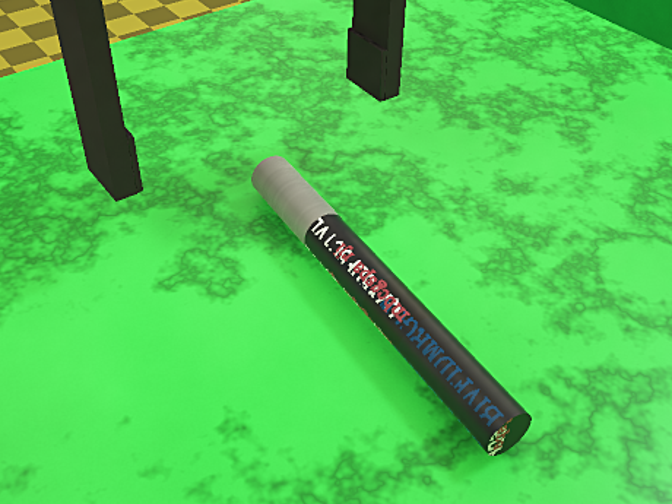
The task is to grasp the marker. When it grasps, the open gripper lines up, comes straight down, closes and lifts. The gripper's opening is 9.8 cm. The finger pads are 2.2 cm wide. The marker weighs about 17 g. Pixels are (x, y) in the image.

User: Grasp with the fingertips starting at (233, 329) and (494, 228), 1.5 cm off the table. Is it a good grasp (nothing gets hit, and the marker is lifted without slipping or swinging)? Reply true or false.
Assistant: false
